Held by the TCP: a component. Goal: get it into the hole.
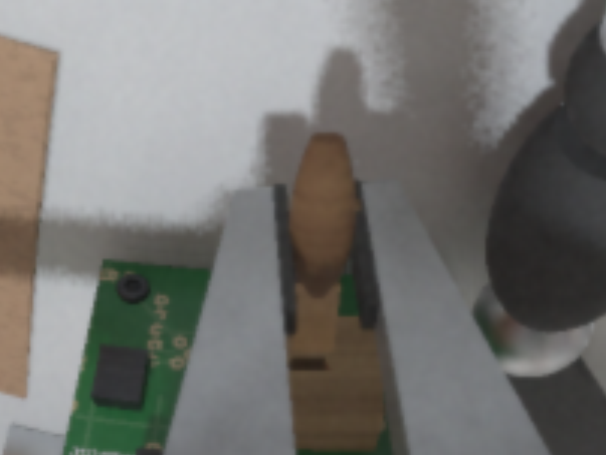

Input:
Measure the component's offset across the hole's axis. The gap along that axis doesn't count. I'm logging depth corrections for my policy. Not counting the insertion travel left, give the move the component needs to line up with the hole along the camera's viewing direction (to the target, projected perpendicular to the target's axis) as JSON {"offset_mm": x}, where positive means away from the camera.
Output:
{"offset_mm": 1}
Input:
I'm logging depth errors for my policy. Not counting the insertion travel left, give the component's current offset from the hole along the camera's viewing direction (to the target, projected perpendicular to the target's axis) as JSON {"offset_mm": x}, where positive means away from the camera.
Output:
{"offset_mm": -1}
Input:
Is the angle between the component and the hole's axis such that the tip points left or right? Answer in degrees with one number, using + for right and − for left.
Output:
0
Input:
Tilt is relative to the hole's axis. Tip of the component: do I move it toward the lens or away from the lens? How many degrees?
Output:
Away from the lens, 2°
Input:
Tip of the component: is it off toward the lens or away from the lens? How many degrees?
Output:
Toward the lens, 2°
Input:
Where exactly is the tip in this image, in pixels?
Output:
(313, 347)
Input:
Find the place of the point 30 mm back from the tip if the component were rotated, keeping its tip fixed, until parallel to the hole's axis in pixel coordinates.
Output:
(322, 200)
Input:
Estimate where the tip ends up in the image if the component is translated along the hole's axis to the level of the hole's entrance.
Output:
(311, 372)
